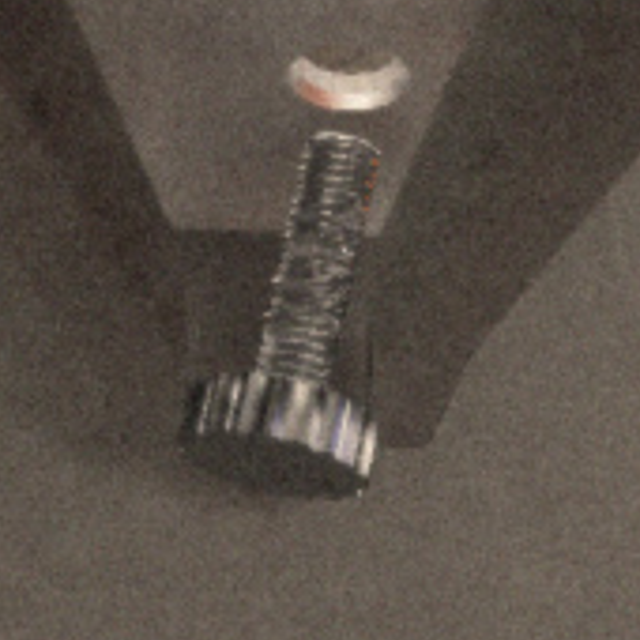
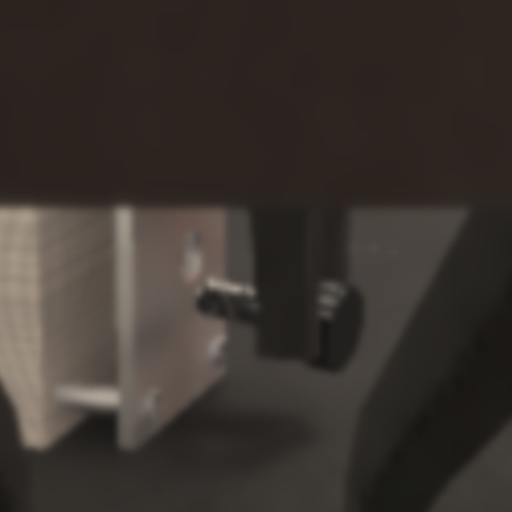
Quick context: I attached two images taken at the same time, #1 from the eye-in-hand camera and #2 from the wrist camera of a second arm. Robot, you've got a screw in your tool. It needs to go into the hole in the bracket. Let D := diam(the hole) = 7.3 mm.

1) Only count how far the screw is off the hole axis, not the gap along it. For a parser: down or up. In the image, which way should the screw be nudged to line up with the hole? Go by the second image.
up
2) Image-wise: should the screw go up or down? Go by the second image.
Up
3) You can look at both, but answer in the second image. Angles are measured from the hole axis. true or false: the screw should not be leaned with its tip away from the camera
true
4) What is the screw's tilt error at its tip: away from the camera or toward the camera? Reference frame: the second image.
The tip is off by 8.0° away from the camera.
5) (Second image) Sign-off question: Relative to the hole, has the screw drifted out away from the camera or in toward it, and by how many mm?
Out away from the camera, 1.7 mm
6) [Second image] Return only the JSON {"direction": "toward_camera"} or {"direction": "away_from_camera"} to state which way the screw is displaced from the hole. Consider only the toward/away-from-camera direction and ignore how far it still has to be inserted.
{"direction": "away_from_camera"}
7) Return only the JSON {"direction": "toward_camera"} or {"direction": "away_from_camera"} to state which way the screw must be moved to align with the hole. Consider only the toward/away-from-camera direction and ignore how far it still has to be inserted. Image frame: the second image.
{"direction": "toward_camera"}
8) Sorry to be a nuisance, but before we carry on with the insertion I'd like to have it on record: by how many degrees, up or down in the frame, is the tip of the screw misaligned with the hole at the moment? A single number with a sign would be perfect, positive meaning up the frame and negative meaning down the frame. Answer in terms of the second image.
+5.8°
